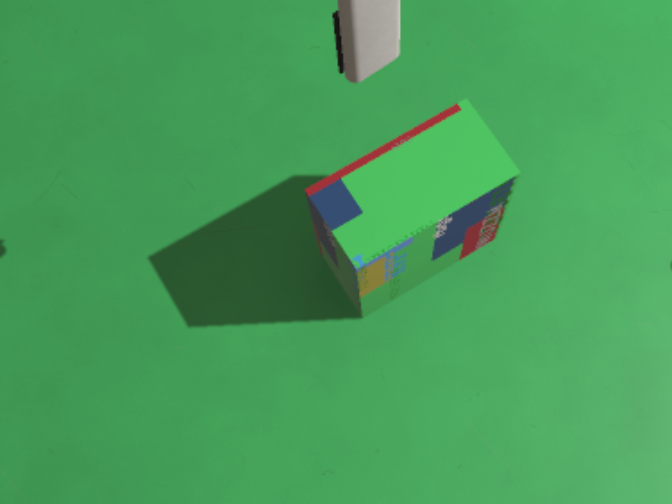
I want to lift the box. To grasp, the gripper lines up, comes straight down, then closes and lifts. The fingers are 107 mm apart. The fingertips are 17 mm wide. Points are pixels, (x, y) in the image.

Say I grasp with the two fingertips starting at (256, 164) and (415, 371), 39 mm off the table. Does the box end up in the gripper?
Yes
